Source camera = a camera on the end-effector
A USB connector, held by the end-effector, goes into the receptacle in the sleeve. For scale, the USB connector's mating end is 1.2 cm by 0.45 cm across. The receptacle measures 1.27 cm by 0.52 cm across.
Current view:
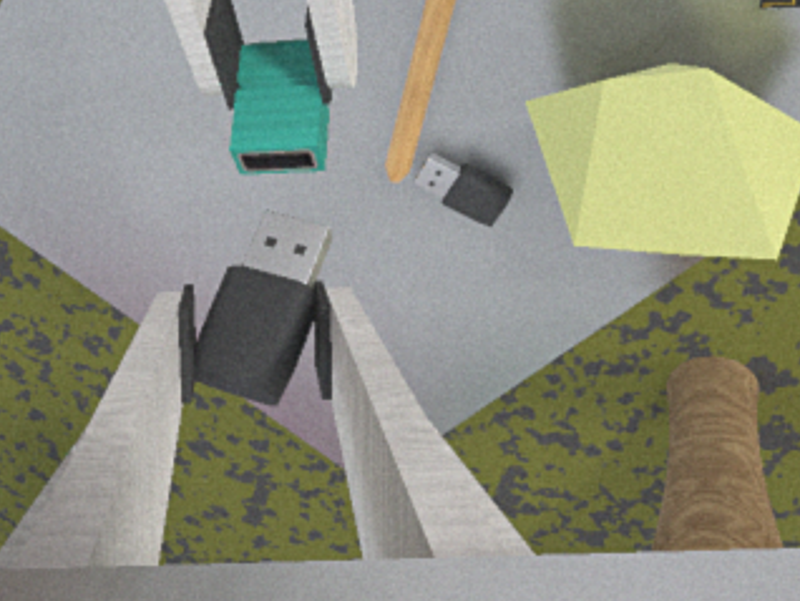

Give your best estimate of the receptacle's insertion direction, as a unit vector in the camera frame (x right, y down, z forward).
[0.09, -0.90, 0.43]
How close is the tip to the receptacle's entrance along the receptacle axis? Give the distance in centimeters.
1.33 cm
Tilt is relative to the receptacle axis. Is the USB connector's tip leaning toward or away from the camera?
It's leaning toward the camera.
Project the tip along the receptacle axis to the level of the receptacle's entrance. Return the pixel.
(304, 157)
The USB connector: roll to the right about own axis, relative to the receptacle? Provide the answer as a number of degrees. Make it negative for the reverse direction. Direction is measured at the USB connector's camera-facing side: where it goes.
2
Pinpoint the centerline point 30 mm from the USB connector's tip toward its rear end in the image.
(235, 380)
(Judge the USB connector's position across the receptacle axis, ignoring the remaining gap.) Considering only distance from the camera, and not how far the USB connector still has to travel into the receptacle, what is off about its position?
It is too close to the camera
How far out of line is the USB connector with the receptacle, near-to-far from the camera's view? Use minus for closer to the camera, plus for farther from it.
-2.0 mm
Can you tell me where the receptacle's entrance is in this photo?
(277, 160)
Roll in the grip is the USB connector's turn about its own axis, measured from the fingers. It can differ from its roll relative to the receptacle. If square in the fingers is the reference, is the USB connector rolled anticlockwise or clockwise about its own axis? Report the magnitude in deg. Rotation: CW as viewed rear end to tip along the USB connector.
Anticlockwise, 12°
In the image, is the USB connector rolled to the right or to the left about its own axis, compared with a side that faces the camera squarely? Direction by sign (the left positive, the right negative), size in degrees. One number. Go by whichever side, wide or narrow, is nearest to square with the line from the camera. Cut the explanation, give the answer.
19
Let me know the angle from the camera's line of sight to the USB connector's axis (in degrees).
67°
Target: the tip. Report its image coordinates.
(299, 223)
